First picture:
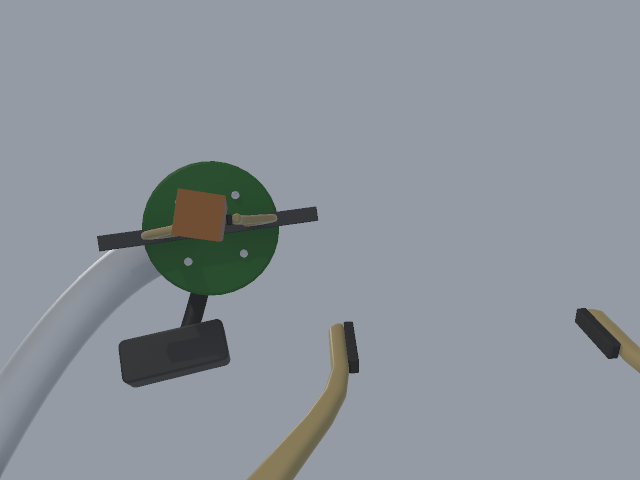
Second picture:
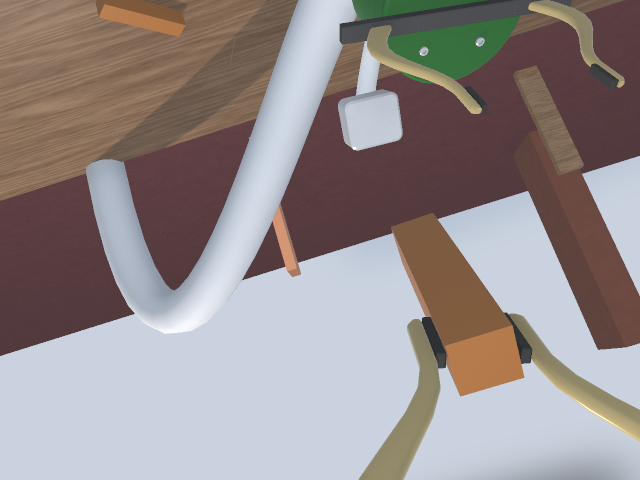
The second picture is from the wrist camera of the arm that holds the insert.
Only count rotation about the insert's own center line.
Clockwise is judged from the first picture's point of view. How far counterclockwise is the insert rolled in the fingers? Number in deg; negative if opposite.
-16
